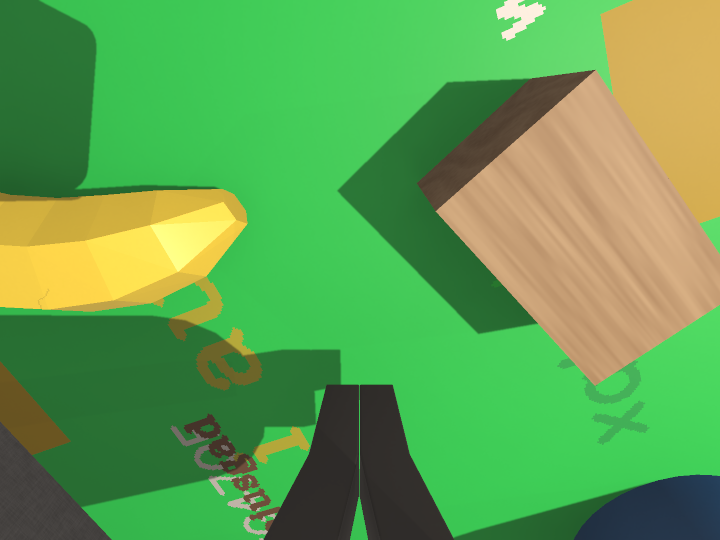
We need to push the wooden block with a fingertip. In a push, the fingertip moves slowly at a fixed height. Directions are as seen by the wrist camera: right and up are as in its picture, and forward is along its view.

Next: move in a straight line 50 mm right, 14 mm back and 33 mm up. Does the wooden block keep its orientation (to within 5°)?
No
